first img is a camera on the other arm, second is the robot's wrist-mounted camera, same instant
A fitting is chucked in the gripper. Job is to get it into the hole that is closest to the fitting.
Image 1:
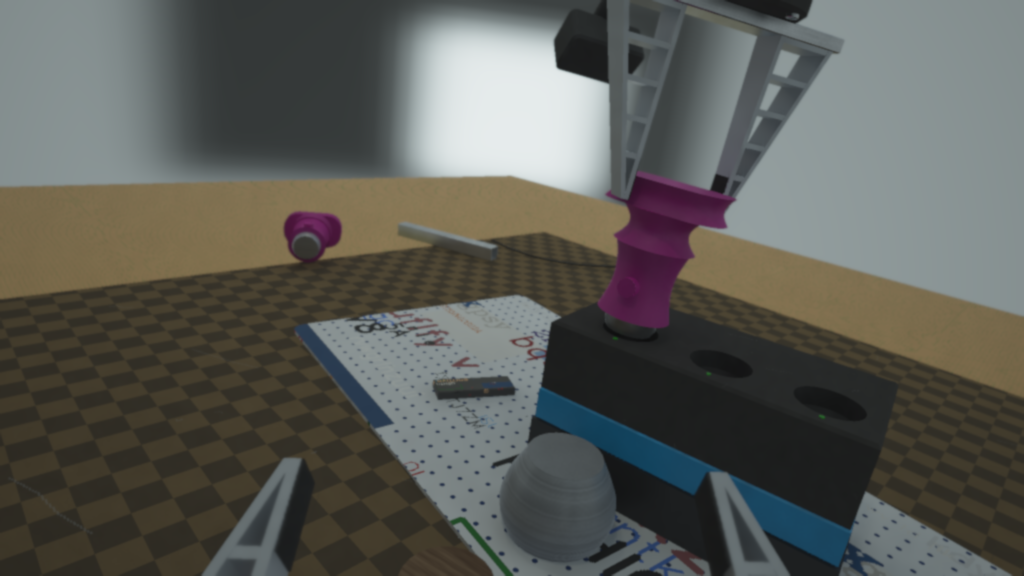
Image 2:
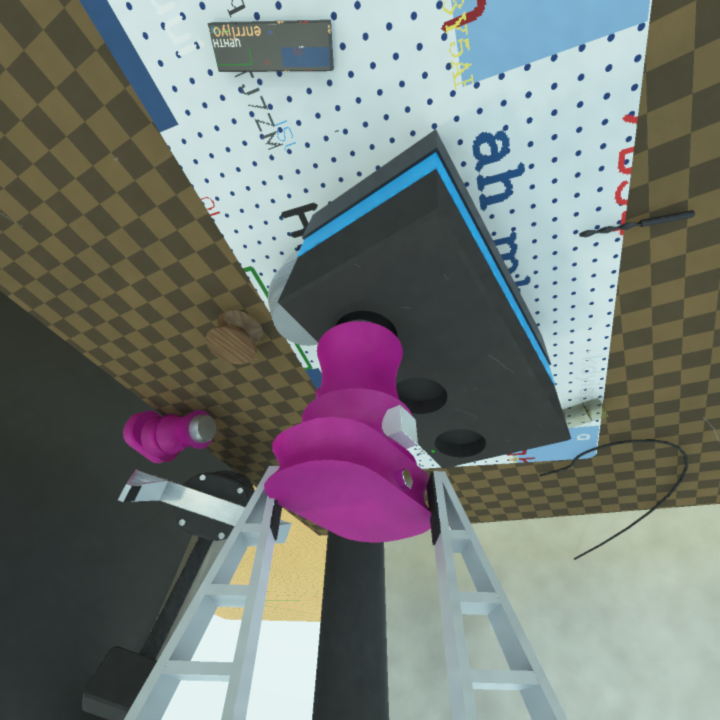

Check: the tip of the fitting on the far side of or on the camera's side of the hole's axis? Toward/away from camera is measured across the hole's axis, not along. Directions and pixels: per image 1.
Camera's side

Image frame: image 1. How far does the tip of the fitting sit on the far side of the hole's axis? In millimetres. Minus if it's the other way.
-2.1

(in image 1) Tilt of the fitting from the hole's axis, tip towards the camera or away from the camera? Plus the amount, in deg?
Towards, 2.6°

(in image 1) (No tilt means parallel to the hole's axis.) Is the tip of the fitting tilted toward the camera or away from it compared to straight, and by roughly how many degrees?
Toward the camera, 2.6°

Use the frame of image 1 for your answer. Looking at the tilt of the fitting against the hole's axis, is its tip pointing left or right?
Left
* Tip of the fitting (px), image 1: (628, 328)
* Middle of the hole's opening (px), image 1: (630, 330)
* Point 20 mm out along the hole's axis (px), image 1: (638, 292)
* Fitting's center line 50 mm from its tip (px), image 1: (658, 230)
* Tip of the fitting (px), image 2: (360, 339)
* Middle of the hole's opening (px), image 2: (365, 336)
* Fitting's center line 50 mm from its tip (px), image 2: (356, 441)
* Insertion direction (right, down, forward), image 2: [0.12, -0.69, 0.71]
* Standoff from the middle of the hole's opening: 1.3 mm
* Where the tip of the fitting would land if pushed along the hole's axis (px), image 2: (360, 337)
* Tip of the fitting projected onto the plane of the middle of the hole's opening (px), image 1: (627, 331)

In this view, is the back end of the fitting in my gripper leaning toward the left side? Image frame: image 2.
No

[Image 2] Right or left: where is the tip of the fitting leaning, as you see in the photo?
left
